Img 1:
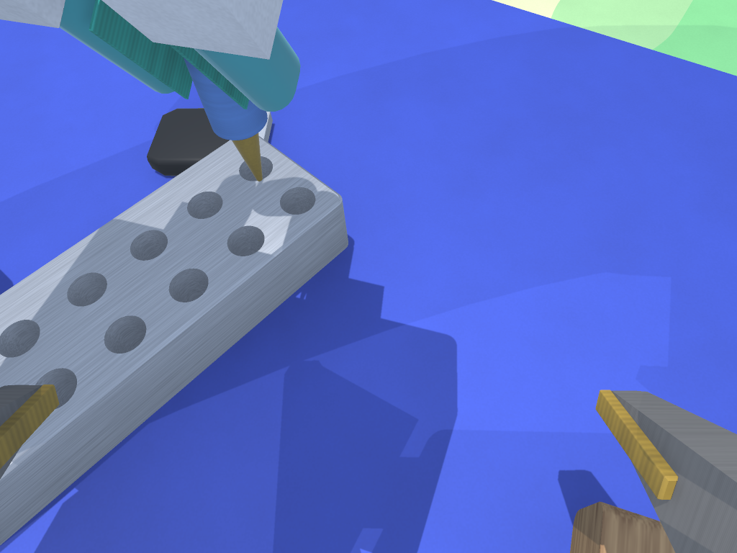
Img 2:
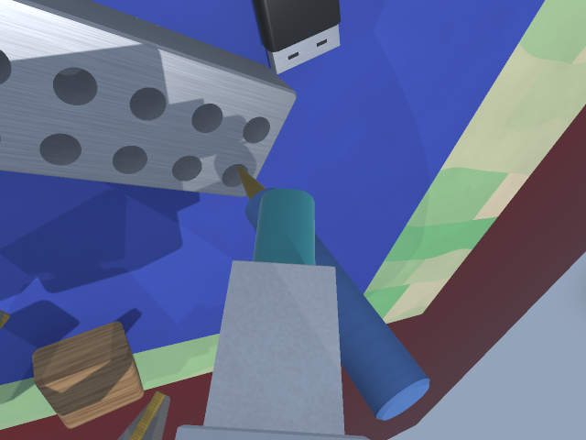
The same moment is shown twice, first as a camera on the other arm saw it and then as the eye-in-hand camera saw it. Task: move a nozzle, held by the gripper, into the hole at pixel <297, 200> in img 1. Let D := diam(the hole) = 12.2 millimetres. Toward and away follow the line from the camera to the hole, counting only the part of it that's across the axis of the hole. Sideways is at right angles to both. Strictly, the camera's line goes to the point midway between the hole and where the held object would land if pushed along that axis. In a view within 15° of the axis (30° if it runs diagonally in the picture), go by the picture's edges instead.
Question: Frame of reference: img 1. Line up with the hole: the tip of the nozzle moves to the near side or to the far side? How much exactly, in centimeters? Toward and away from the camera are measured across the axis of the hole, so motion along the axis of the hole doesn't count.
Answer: 0.5 cm to the near side

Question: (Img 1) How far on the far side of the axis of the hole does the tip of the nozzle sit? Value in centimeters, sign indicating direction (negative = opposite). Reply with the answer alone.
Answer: +0.5
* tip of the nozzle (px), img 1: (259, 179)
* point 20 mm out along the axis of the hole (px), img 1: (286, 157)
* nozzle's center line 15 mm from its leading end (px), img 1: (247, 144)
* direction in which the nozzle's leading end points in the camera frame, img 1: [0.05, 0.53, 0.85]
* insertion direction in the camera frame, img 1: [0.05, 0.53, 0.85]
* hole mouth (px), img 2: (235, 175)
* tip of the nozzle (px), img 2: (239, 168)
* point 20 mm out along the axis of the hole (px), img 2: (254, 204)
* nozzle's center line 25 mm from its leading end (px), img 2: (266, 207)
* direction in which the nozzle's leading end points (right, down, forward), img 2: [-0.46, -0.62, 0.63]
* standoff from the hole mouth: 0.9 cm
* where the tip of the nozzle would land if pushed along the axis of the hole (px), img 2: (230, 156)
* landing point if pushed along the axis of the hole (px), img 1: (266, 198)

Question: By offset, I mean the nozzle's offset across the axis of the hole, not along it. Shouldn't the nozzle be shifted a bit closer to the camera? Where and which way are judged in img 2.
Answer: No

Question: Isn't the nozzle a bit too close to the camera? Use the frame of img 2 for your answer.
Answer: Yes
